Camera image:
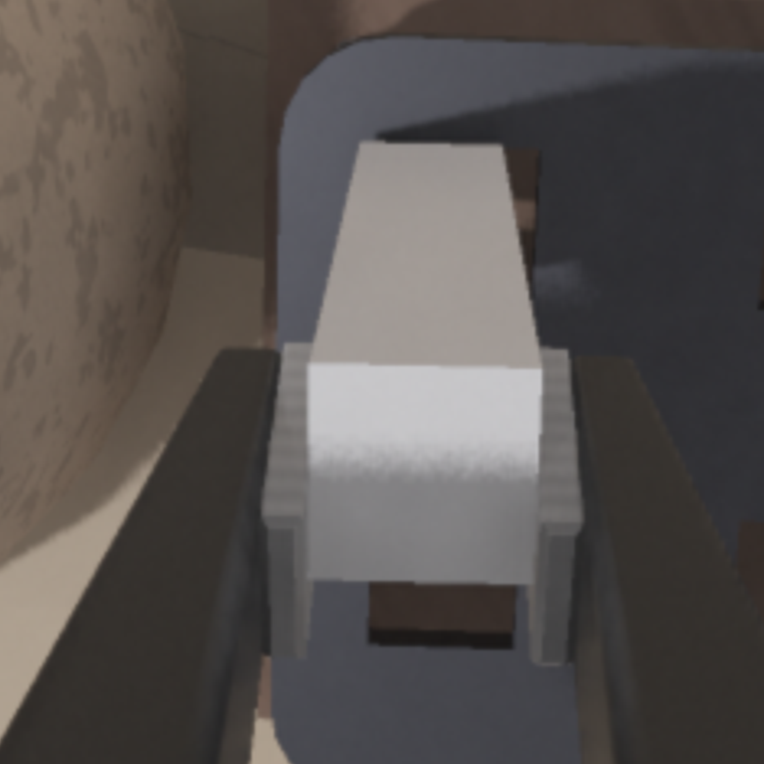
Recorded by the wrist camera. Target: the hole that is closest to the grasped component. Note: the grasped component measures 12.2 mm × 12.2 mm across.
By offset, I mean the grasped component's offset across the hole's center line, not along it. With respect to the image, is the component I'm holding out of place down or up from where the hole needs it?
up

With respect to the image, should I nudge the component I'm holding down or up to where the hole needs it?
down

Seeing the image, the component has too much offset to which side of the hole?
The left

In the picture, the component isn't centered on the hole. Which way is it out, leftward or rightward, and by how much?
Leftward, 2.6 mm

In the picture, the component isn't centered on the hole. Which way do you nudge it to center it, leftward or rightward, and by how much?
Rightward, 2.6 mm
